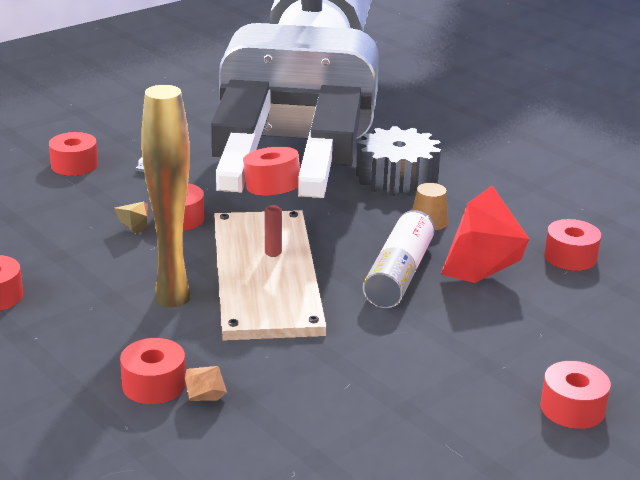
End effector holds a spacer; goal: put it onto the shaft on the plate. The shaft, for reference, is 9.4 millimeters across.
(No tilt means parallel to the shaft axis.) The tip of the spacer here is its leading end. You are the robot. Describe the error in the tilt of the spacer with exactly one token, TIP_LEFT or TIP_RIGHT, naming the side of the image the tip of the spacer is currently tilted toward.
TIP_RIGHT

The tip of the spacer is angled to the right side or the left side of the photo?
It is angled to the right side.

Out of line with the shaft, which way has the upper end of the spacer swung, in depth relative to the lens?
Away from the lens

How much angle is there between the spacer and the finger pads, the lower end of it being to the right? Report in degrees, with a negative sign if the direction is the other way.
+8
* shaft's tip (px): (273, 207)
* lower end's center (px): (274, 185)
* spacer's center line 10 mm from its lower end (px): (271, 167)
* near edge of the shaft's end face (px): (273, 210)
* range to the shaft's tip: 60.4 cm
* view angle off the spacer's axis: 70 degrees
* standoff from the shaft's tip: 1.32 cm
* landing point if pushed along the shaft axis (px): (274, 207)
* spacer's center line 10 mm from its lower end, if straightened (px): (274, 168)
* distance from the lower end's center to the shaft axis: 0.05 cm
